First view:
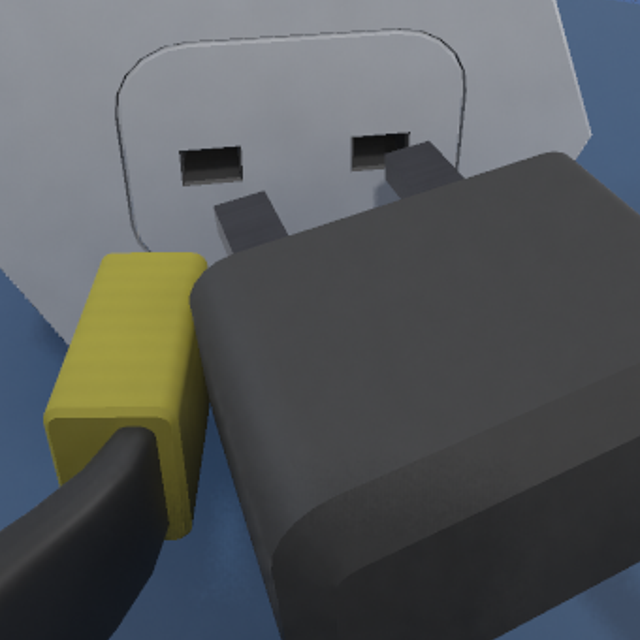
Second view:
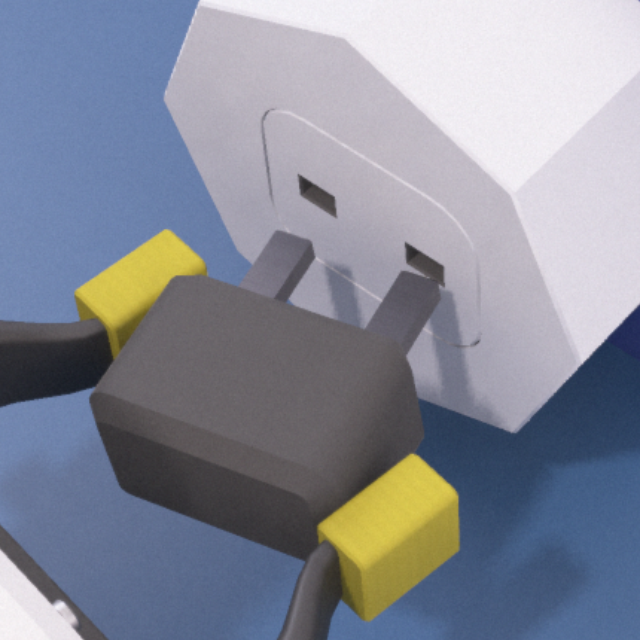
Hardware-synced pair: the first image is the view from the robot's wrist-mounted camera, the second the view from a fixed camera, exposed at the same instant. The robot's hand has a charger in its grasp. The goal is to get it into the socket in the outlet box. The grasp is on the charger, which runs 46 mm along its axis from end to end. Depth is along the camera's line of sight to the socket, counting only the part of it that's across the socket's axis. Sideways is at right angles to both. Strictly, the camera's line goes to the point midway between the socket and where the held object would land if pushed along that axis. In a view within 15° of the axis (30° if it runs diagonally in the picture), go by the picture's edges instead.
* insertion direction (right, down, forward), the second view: [0.64, -0.62, 0.45]
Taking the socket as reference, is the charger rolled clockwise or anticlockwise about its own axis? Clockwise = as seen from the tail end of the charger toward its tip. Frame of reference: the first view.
anticlockwise
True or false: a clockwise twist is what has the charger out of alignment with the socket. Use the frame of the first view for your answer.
False
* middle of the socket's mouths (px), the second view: [370, 230]
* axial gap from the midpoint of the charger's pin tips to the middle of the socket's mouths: 5.9 mm
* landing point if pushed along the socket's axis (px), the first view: [318, 156]
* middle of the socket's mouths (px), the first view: [297, 159]
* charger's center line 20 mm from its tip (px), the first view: [399, 293]
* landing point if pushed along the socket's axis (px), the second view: [384, 238]
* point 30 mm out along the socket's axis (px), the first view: [335, 336]
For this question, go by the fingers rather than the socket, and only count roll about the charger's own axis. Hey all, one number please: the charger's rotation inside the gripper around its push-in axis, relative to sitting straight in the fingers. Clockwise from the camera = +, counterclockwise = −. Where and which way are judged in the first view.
-4.4°
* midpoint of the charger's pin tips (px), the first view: [325, 182]
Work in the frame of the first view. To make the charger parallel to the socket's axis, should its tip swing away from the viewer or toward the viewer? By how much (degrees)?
3.3 deg away
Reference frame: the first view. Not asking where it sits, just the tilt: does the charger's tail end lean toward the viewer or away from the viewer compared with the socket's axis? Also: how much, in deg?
3.3 deg away
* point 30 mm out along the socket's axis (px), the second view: [240, 353]
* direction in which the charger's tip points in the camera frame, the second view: [0.45, -0.72, 0.52]
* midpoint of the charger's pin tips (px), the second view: [359, 261]
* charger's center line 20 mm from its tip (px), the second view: [297, 358]
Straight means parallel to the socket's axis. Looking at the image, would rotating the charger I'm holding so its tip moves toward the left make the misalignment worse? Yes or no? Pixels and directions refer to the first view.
Yes
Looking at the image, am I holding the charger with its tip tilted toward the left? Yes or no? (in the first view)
Yes
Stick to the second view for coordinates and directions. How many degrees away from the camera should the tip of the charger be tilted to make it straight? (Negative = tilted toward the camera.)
-5.7°
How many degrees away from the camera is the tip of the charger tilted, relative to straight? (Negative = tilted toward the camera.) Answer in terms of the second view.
5.7°
